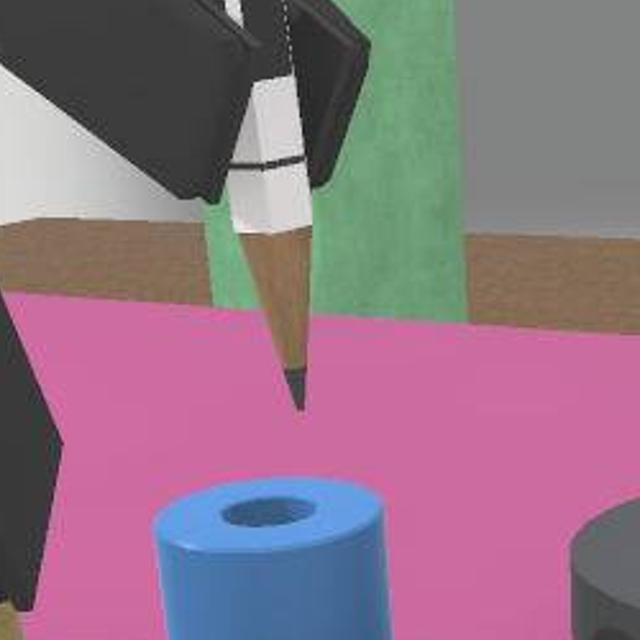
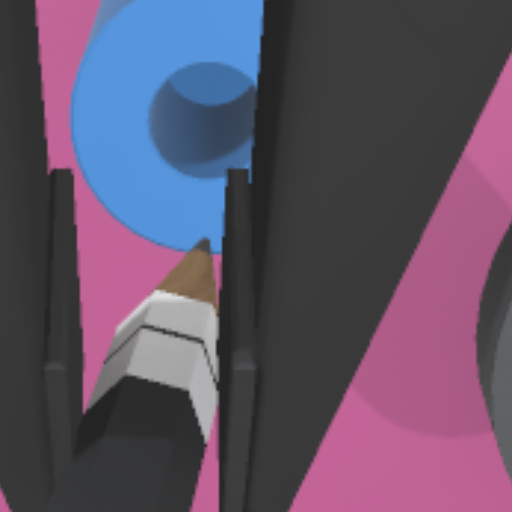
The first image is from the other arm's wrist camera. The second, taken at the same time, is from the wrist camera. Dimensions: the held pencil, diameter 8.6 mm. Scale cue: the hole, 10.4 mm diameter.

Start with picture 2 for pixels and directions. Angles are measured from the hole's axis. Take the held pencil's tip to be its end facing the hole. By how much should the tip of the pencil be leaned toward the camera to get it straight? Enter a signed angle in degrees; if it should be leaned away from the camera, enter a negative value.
-3°
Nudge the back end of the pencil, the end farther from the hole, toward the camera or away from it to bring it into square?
Toward the camera
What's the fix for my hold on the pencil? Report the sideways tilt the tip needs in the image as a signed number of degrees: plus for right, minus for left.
-6°
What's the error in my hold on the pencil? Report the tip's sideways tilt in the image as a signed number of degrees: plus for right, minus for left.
6°
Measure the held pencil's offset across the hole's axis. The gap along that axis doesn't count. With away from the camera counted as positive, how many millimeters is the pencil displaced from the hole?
7 mm
